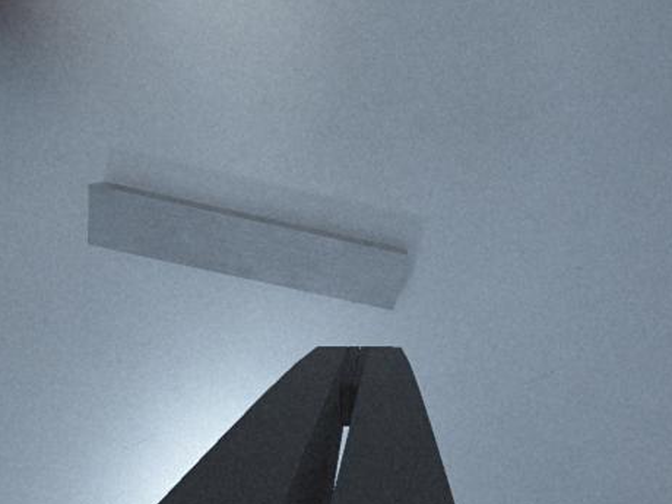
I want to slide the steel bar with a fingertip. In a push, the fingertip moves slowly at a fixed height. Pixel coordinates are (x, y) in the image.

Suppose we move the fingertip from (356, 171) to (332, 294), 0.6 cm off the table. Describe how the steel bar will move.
It slides, and turns clockwise by about 25° (seen from above).
